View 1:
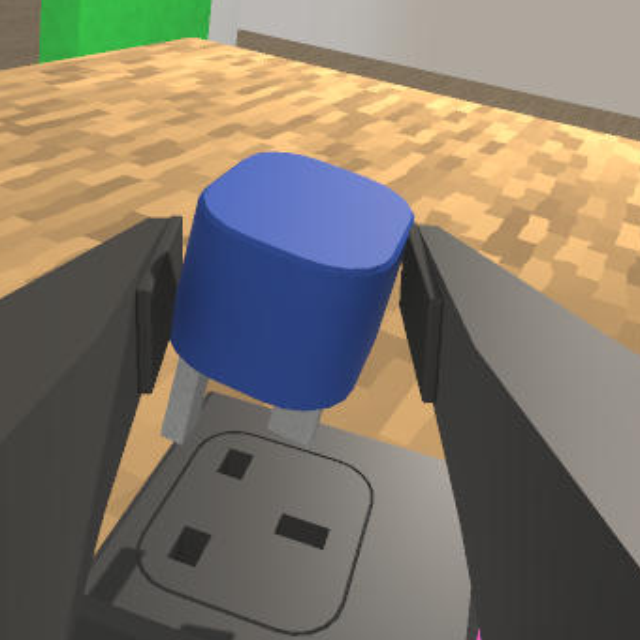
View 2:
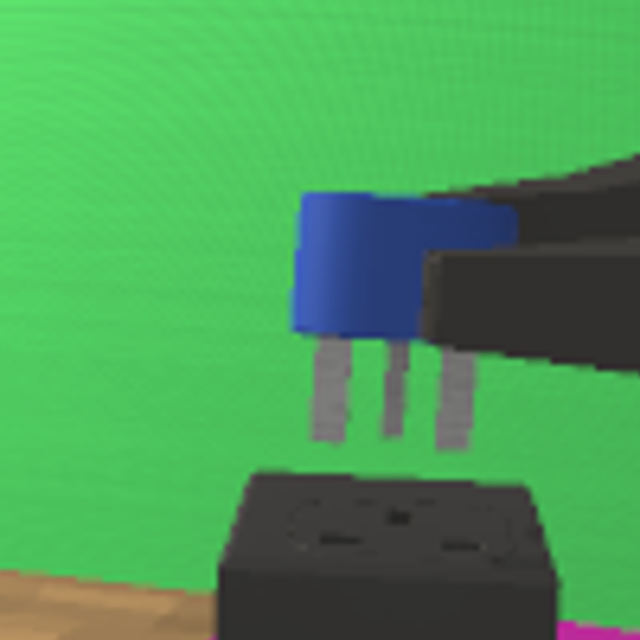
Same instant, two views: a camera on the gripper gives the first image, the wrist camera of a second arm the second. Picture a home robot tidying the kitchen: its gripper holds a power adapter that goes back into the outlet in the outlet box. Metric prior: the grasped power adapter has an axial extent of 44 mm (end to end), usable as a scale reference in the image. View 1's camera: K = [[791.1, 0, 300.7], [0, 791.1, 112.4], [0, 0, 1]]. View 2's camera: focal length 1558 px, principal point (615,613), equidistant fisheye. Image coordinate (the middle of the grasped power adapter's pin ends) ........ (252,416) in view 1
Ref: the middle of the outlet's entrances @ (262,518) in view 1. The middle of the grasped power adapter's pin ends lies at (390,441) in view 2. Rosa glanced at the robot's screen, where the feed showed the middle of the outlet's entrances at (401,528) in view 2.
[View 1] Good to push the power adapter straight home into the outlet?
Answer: No. Tilt the power adapter's top 7 degrees left and 3 degrees to the far side, pivoting on its tip. Move the power adapter 4 mm right and 4 mm to the near side. Then push it straight in.
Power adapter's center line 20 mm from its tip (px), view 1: (279,323)
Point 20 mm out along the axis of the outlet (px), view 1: (275,424)
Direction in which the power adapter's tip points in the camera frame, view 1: [-0.25, 0.92, 0.31]
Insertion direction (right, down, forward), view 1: [-0.13, 0.96, 0.27]
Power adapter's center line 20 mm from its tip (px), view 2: (399,331)
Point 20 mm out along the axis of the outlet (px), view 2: (407,424)
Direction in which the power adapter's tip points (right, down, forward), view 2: [-0.09, 0.98, 0.20]
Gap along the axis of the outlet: 18 mm
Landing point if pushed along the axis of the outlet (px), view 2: (385,535)
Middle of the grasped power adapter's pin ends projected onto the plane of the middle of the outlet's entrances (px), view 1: (242,498)
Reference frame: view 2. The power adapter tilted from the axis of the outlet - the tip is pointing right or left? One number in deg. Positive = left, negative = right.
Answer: 1
